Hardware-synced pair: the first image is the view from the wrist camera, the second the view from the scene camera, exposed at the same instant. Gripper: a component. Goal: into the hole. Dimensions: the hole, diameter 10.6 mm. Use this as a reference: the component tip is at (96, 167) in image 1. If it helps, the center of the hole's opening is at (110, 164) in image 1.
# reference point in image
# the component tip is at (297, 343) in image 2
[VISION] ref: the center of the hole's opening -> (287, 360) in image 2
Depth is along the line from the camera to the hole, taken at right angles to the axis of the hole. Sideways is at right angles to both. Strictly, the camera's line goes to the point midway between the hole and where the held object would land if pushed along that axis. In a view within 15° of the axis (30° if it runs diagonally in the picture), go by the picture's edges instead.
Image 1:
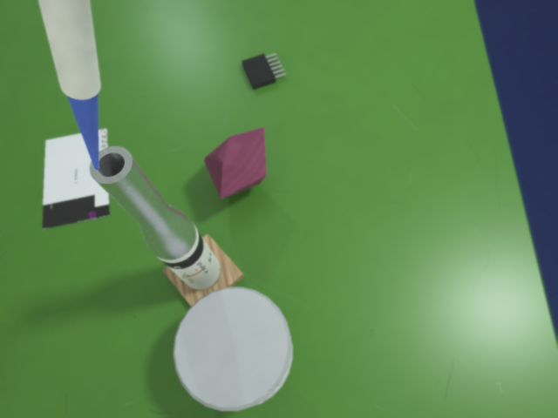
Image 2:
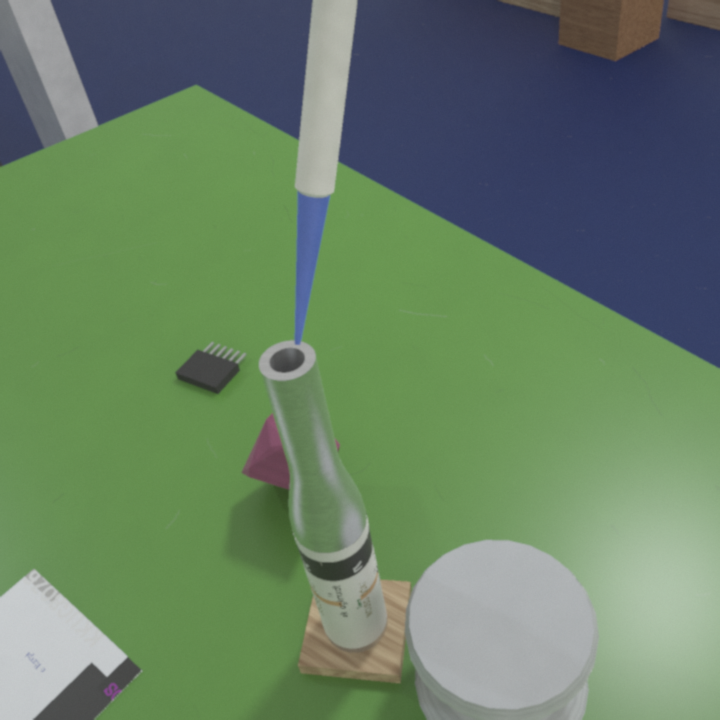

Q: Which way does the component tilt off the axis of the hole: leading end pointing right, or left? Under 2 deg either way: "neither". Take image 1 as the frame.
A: Left
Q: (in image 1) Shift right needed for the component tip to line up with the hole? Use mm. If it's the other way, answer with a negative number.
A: 4.6
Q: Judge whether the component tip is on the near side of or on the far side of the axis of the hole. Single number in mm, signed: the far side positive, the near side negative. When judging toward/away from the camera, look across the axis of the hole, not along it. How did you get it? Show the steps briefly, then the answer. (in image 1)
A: Image 1: leading end at (96, 167), hole at (110, 164)
Image 2: leading end at (297, 343), hole at (287, 360)
Let g be the gap along the axis, d the offset away from image 1's camera, and s the offset to the right in image 1
s ≈ -4.6 mm
In image 1 it looks 2.0 mm out along the axis: 0.63 g + 0.78 d + 0.02 s = 2.0
In image 2 it looks 3.9 mm across the axis (right is positive): -0.93 d + 0.36 s = 3.9
Solving: g = 10.7 mm, d = -6.0 mm
Final answer: -6.0
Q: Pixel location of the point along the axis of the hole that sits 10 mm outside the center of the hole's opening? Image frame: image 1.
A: (99, 150)
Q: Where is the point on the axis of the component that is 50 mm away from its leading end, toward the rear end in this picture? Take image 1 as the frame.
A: (77, 69)
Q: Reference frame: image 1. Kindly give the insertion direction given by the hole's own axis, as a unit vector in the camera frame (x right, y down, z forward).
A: [0.06, 0.41, 0.91]
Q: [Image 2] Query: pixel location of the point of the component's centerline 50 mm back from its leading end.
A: (316, 166)
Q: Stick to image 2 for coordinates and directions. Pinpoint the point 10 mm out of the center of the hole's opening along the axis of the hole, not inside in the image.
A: (280, 334)
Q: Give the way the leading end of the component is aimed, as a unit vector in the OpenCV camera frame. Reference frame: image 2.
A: [-0.13, 0.86, 0.49]
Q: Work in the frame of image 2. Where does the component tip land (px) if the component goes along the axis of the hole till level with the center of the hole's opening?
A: (304, 371)
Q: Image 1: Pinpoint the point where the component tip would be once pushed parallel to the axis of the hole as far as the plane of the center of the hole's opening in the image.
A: (109, 181)
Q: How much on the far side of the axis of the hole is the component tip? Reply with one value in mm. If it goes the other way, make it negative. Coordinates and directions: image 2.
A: -6.4
